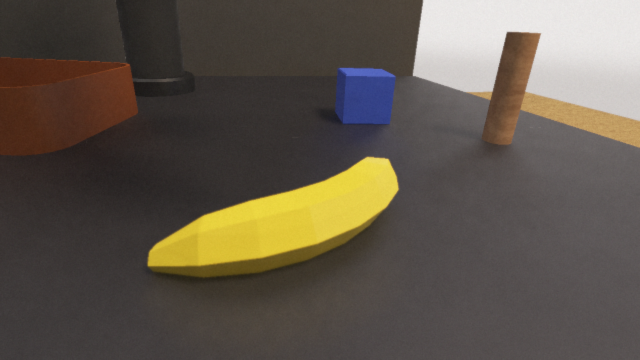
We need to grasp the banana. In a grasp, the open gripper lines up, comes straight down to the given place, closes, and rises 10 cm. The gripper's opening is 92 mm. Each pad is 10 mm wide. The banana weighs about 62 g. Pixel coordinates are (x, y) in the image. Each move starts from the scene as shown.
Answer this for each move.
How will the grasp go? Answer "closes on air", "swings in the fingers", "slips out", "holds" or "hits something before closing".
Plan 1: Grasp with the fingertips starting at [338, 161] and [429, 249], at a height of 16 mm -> slips out
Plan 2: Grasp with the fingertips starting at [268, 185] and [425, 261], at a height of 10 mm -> holds
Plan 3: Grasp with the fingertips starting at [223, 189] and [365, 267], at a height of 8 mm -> holds
